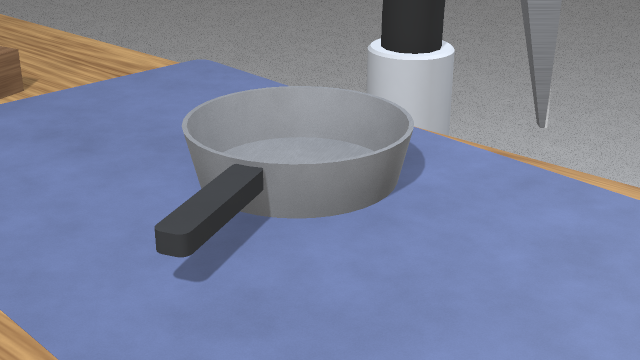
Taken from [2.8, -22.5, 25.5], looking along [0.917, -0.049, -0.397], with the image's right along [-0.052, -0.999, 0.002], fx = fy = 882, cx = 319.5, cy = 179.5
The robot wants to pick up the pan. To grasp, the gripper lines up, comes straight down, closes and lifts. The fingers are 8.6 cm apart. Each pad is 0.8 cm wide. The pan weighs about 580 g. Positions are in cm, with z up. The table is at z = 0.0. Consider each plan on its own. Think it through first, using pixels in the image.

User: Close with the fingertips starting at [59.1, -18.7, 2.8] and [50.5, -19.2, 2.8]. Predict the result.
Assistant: Open fingertips: [221, 159] and [222, 213]
Their height above the table: 2.8 cm
Way in: a finger hits the pan at [215, 197].
Answer: A finger hits the pan on the way in.

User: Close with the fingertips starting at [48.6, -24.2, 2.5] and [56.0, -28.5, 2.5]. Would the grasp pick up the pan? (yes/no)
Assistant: Open fingertips: [306, 230] and [367, 178]
Their height above the table: 2.5 cm
Way in: a finger hits the pan at [368, 154].
Answer: no
